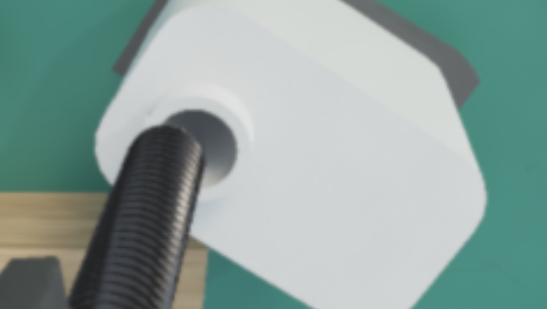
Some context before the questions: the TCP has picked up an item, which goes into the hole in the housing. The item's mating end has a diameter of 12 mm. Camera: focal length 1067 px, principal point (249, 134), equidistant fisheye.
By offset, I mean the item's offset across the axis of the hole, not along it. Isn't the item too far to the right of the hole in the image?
No
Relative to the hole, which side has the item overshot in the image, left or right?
Left
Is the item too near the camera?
No
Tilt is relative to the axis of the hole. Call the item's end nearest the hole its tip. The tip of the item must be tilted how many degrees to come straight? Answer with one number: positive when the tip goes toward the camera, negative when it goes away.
-2°
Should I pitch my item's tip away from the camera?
Yes.
